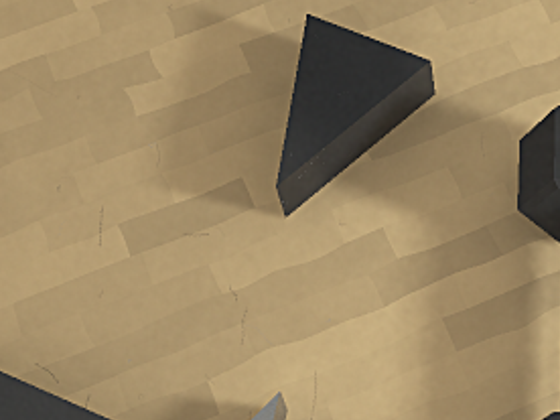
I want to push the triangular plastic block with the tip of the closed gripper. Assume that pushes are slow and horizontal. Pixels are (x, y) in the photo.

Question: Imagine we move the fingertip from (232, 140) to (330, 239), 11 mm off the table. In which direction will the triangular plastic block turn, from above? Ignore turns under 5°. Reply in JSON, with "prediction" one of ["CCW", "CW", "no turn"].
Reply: {"prediction": "CCW"}
